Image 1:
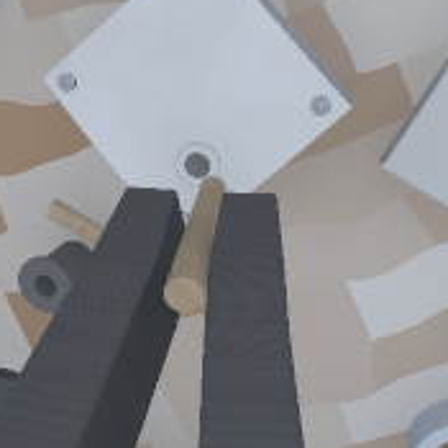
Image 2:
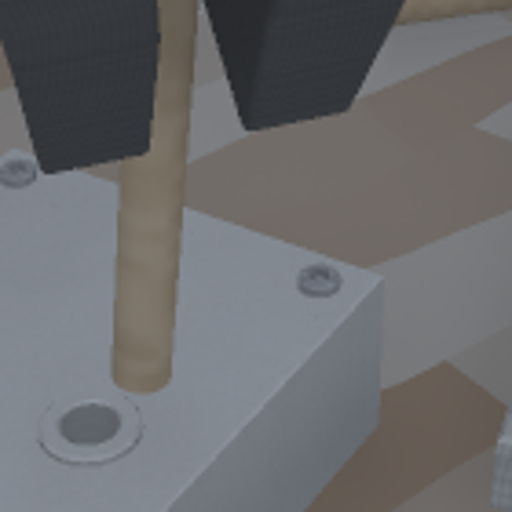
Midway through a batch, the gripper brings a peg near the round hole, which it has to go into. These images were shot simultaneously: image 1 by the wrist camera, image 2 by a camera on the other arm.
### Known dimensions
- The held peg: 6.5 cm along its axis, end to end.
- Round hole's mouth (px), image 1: (197, 165)
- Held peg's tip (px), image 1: (213, 188)
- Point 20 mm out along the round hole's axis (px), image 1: (178, 185)
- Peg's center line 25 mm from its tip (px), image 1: (204, 219)
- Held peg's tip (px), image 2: (141, 374)
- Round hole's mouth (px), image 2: (89, 422)
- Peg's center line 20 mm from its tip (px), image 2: (150, 215)
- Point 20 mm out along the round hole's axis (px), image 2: (70, 278)
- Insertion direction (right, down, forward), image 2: [0.12, 0.72, 0.69]
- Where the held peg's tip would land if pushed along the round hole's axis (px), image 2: (146, 432)
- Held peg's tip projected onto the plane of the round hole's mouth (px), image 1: (219, 180)

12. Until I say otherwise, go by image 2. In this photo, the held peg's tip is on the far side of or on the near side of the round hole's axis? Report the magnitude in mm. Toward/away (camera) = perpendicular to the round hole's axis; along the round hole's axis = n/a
2.6 mm to the near side

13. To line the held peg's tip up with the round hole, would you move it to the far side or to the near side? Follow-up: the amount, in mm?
2.6 mm to the far side

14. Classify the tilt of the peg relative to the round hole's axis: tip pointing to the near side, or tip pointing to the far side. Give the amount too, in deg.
1° to the near side

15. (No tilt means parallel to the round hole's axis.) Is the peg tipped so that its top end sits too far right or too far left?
right
